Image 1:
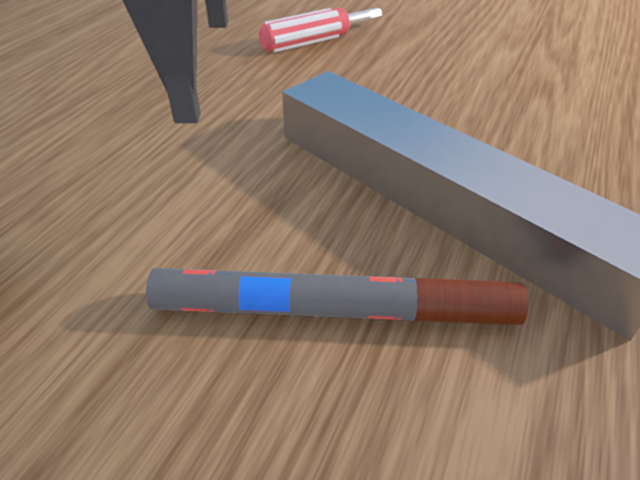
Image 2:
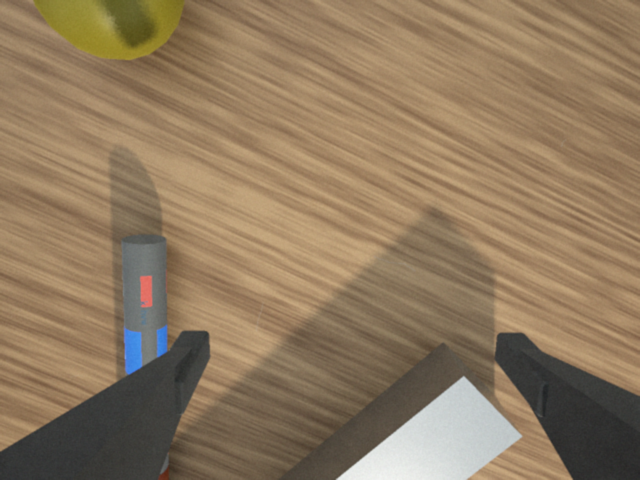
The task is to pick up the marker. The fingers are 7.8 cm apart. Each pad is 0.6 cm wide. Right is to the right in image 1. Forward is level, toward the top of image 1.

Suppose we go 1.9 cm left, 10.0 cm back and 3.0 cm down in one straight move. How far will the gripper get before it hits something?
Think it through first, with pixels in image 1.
Path of the gripper's tip: (205, 65) to (111, 294)
Height above the table: 6.3 cm to 3.2 cm
Nothing is in the way.
Answer: All the way
